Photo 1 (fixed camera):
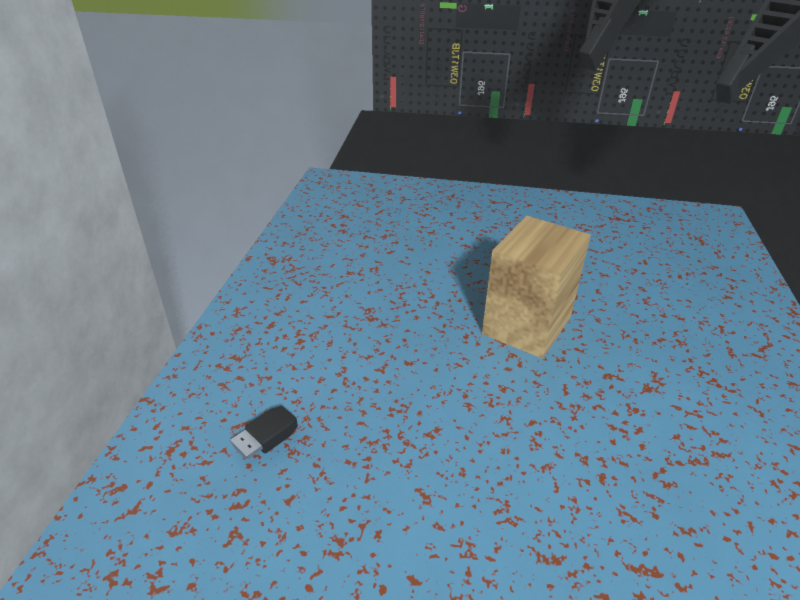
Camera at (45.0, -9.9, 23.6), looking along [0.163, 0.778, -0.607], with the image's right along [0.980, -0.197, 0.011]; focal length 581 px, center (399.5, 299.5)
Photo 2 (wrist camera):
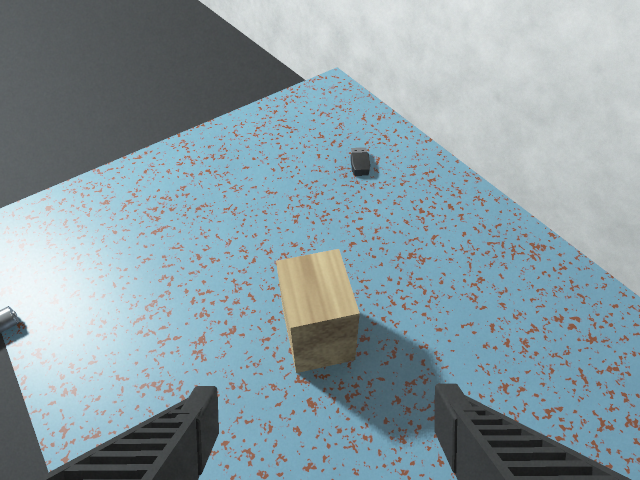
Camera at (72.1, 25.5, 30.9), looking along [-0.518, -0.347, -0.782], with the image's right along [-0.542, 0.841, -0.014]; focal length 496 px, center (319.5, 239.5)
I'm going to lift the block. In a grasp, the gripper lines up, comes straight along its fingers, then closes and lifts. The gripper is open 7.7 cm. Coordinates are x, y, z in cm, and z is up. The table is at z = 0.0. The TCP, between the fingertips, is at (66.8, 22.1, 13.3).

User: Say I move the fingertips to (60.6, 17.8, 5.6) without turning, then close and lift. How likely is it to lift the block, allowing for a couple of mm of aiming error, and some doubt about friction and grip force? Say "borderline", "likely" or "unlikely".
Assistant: unlikely

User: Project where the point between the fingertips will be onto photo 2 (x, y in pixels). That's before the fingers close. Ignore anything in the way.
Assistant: (321, 328)

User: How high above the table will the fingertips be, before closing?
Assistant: 5.6 cm

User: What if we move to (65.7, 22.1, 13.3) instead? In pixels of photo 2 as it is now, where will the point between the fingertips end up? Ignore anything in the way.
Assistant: (341, 385)

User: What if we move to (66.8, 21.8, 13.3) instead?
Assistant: (321, 406)
